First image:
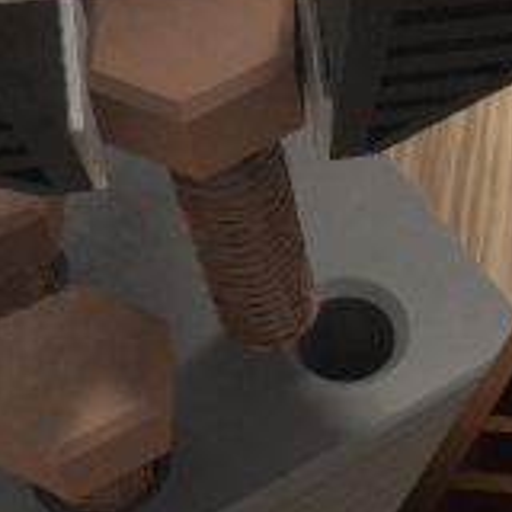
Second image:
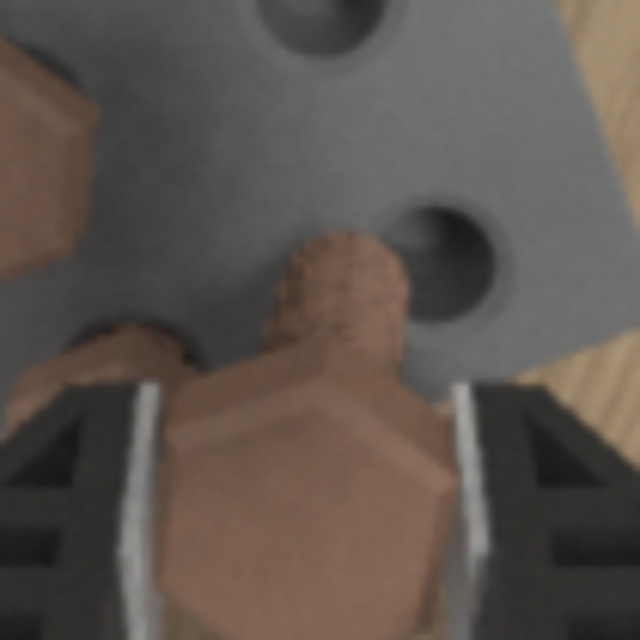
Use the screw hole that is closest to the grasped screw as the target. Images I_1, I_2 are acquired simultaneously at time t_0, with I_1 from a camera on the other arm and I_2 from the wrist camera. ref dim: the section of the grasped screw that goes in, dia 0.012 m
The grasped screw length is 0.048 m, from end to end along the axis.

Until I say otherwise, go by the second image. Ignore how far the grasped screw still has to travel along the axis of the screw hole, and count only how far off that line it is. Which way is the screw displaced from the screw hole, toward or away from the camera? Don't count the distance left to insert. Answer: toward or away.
toward

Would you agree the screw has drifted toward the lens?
Yes

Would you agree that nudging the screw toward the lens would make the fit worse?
Yes

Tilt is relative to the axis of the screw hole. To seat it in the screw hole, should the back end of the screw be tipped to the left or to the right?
right

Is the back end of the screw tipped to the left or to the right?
left

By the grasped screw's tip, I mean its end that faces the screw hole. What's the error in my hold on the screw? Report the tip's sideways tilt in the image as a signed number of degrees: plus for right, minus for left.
5°

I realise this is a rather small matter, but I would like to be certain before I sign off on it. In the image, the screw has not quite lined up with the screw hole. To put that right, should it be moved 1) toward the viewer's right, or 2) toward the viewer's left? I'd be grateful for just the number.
1

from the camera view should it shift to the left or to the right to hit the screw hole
to the right
